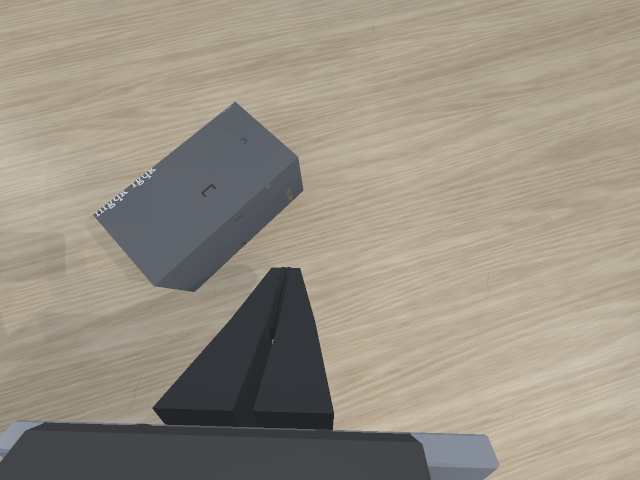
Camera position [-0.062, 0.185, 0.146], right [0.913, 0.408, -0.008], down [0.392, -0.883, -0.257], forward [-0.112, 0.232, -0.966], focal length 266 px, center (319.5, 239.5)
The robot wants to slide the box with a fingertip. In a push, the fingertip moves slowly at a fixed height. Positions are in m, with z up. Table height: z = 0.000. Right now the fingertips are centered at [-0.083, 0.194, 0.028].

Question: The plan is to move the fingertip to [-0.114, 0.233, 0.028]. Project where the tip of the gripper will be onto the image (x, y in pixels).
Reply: [265, 174]

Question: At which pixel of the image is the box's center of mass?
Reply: [214, 200]

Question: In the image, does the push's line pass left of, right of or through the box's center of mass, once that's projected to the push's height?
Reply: Right of it

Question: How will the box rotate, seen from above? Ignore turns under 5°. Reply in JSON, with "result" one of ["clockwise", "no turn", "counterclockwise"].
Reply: {"result": "counterclockwise"}

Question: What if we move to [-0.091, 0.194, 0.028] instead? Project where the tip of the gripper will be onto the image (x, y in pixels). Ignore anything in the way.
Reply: [269, 265]

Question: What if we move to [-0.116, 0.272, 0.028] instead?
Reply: [295, 112]
